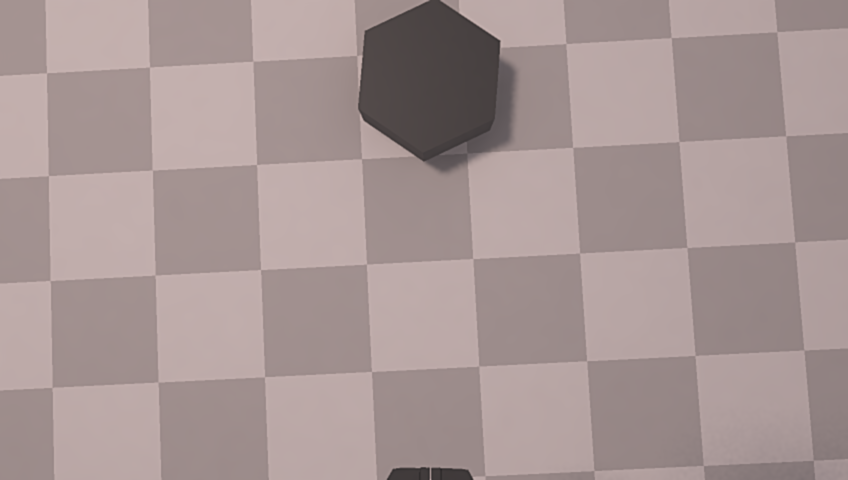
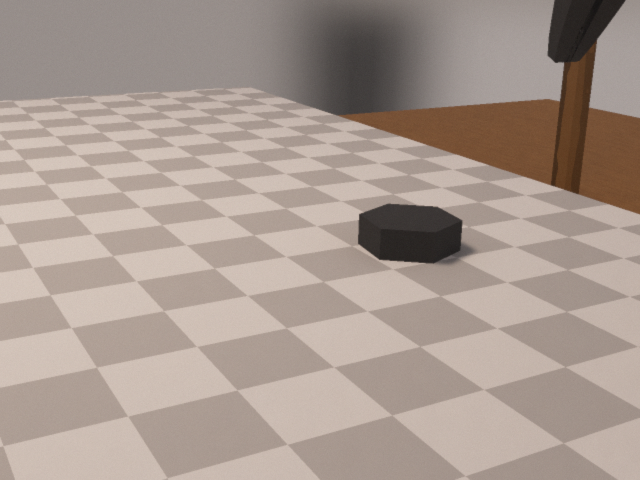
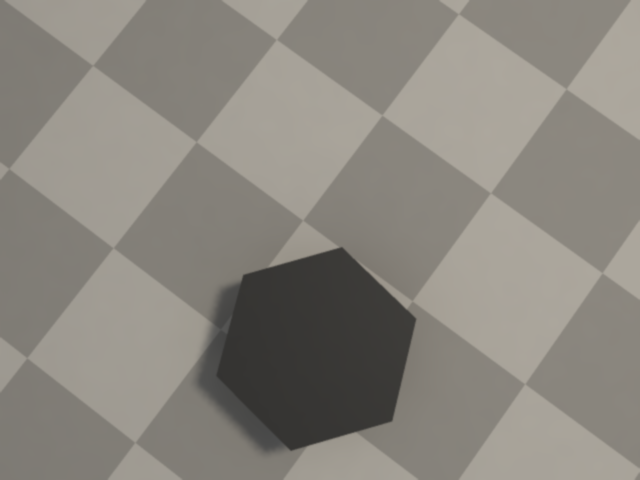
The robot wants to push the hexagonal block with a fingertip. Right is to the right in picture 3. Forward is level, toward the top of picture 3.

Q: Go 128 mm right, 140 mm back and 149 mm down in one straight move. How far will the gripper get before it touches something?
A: About 210 mm
